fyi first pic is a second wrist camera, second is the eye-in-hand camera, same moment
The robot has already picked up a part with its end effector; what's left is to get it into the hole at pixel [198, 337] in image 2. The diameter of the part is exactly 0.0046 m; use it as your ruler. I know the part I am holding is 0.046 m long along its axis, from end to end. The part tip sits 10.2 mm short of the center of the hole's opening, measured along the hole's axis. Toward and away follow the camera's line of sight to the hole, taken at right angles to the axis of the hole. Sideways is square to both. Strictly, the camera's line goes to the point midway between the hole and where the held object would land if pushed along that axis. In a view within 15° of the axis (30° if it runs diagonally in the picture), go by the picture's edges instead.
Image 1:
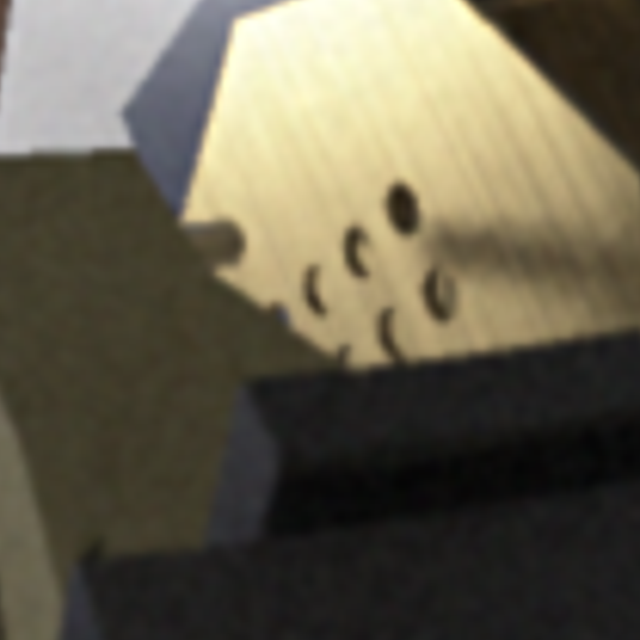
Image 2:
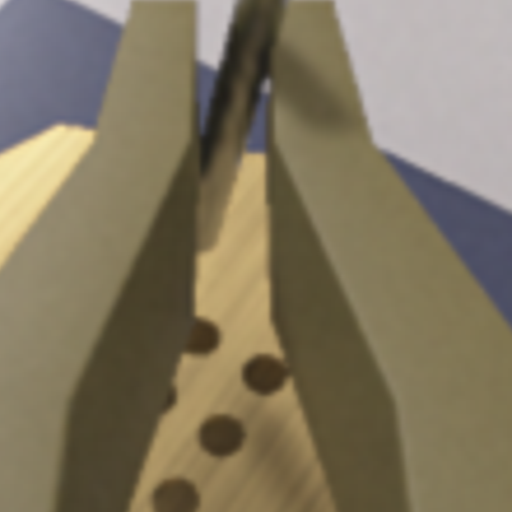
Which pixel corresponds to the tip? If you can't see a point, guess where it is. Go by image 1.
[234, 242]

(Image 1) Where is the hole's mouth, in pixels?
[358, 252]

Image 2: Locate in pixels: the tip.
[197, 238]

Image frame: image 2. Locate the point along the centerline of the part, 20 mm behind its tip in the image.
[225, 133]

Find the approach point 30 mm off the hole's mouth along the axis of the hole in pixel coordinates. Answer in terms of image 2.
[193, 172]

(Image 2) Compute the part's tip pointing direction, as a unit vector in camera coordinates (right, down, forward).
[-0.16, 0.60, 0.78]

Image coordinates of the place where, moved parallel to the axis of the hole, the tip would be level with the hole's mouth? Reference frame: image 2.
[198, 290]

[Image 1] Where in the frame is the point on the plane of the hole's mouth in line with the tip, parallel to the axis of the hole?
[322, 220]

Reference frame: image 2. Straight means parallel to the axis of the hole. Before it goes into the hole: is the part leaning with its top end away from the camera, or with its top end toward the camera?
toward

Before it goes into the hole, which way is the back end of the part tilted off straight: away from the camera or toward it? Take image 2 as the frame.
The back end is tilted 4° toward the camera.

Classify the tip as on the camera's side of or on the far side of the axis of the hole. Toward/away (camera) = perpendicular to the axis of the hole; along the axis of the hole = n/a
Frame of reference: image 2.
Far side

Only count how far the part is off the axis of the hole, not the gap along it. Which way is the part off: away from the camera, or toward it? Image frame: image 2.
away

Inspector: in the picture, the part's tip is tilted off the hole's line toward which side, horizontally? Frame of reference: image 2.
Left

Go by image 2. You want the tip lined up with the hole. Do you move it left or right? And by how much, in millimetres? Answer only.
Left, 0.1 mm

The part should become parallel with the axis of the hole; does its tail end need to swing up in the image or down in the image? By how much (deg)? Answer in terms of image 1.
Can't tell exactly from this view: probably between 12 degrees up and 22 degrees down. I'd look again from closer, or from another side.
